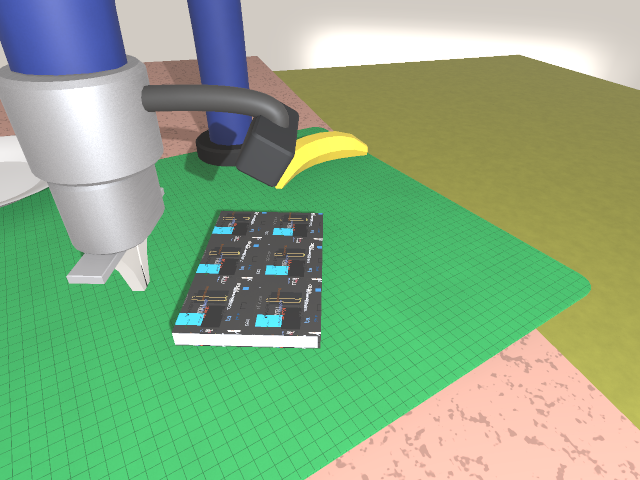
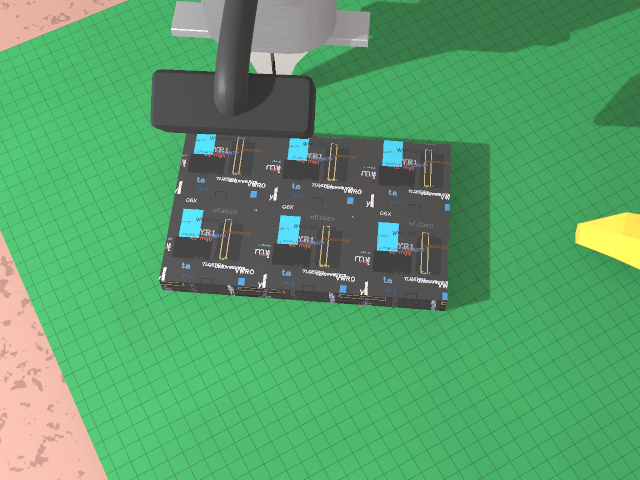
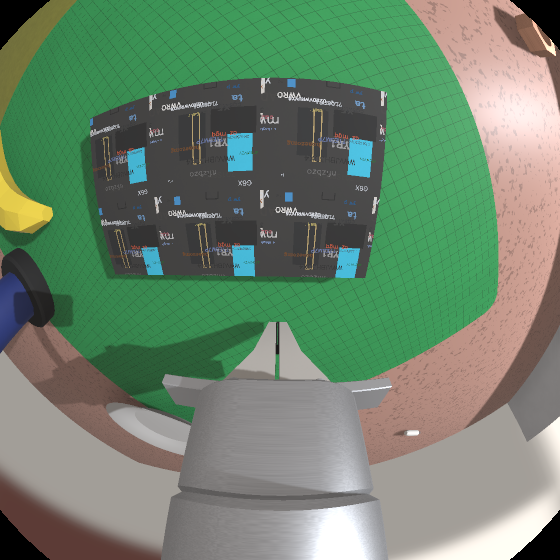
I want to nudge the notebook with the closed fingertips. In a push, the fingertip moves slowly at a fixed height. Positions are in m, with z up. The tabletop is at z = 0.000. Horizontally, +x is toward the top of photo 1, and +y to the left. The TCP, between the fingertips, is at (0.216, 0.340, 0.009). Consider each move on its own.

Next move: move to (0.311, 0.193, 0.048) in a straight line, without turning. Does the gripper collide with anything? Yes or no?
No

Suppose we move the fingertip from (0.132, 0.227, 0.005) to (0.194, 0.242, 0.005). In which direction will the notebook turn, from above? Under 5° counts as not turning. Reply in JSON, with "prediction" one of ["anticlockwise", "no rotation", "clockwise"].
{"prediction": "no rotation"}

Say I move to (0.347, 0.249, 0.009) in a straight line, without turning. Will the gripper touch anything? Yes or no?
Yes

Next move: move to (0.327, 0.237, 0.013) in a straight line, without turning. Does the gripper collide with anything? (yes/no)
yes

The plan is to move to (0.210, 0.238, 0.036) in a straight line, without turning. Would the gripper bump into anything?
No.

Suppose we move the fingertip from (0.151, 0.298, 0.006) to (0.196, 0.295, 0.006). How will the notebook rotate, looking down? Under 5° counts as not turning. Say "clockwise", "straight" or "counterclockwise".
clockwise

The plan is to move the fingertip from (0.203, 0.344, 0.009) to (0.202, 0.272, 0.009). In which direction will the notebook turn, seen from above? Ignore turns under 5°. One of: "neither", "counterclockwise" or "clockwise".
counterclockwise

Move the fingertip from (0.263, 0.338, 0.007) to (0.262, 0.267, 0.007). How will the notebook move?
It slides, and turns clockwise by about 10° (seen from above).

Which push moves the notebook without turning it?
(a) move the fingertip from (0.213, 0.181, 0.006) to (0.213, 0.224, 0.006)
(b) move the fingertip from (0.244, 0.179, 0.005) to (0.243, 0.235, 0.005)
(b)

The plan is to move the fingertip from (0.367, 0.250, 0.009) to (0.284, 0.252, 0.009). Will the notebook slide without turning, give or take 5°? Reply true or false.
true

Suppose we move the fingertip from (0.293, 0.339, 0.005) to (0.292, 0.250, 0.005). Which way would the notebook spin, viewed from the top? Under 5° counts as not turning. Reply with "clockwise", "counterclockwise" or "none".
clockwise

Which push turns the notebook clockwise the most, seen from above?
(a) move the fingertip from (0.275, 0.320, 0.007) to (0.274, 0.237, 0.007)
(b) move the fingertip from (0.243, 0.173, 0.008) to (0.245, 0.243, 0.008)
(a)

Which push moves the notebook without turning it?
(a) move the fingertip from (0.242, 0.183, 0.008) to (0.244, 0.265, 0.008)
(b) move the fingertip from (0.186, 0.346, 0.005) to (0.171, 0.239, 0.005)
(a)

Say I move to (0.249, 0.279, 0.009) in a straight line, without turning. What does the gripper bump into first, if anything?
The notebook
